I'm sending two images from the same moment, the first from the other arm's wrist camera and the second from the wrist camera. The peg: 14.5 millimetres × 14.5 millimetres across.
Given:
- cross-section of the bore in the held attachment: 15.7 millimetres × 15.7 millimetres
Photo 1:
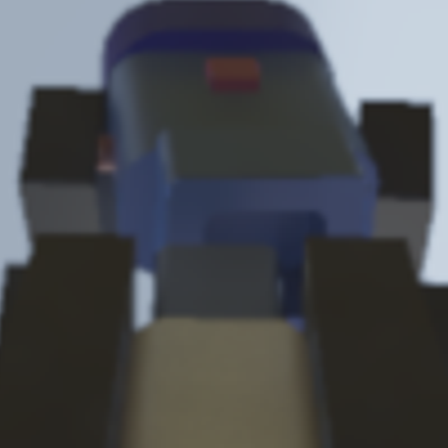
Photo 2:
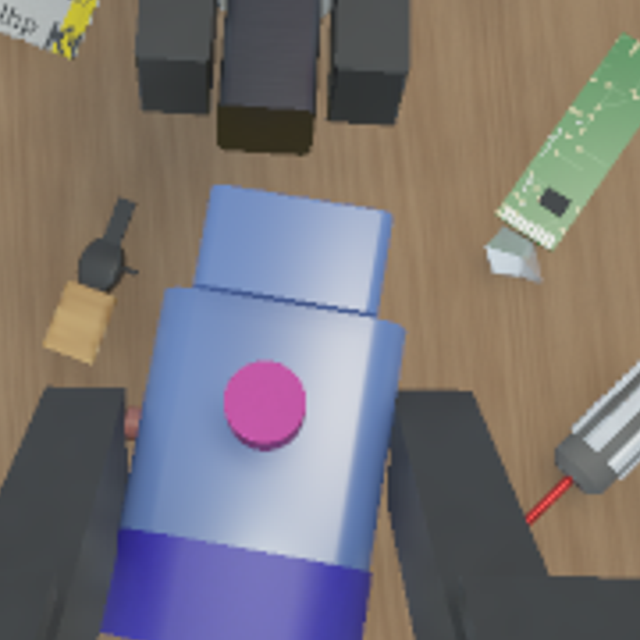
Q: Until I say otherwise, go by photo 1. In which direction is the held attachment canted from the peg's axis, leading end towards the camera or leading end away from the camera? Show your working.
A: Leading end at (264, 265)
50 mm back along its center line: (219, 103)
If it were straight, that would be at (253, 144)
The difference has a component of 44.9 px towards the camera
At about 6.18 px/mm, that's 44.9 / 6.18 = 7.3 mm
Its back end leans asin(7.3 / 50) = 8° that way, so its leading end points away from the camera
Answer: away
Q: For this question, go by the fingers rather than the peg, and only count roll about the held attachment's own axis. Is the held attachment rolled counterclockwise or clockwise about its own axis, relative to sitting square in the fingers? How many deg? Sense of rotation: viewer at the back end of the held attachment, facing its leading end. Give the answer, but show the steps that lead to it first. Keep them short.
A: Across its leading end, its midline runs from (164, 267) to (362, 264)
Square in the fingers, that would run from (164, 269) to (362, 262)
So it's rolled about 1° counterclockwise
Answer: counterclockwise, 1°
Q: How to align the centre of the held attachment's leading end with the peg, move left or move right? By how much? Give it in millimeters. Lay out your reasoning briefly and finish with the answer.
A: Leading end at (264, 265), peg at (216, 302)
Gap along the axis ≈ 15.4 mm
Pushed straight on, it lands at (268, 314)
Its miss has a component of 51.2 px right
Scale that way ≈ 8.5 px/mm
Offset = 51.2 / 8.5 = 6.0 mm
Answer: left, 6.0 mm
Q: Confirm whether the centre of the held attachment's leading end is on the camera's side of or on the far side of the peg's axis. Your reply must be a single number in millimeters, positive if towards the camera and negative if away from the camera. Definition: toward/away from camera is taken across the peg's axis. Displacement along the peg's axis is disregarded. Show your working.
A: Photo 1: leading end at (264, 265), peg at (216, 302)
Photo 2: leading end at (301, 223), peg at (265, 131)
Let g be the gap along the axis, d the offset away from photo 1's camera, and s the offset to the right in photo 1
s ≈ 6.0 mm
In photo 1 it looks 4.5 mm out along the axis: 0.39 g - 0.92 d + 0.04 s = 4.5
In photo 2 it looks 12.8 mm out along the axis: 0.88 g - 0.47 d + 0.03 s = 12.8
Solving: g = 15.3 mm, d = 1.9 mm
Answer: -1.9
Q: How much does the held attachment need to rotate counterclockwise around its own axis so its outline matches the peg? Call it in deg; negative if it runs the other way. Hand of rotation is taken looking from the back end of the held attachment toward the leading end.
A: -2
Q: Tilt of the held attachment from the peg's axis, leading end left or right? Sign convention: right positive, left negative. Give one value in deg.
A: 6
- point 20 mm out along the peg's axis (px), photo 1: (215, 240)
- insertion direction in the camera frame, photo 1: [-0.02, 0.30, -0.95]
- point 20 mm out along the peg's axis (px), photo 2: (256, 253)
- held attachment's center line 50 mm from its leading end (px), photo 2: (241, 568)
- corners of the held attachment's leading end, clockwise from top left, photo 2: (210, 181), (395, 211), (381, 259), (219, 233)
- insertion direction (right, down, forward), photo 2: [0.07, -0.94, 0.34]
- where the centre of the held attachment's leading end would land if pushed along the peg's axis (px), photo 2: (306, 128)
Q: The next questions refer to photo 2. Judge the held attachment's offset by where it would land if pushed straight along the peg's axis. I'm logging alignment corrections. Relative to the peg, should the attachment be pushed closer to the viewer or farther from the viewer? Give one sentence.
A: It should be pushed farther from the viewer.
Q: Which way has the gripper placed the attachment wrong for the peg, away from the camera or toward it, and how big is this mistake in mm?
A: Toward the camera, 1.5 mm.
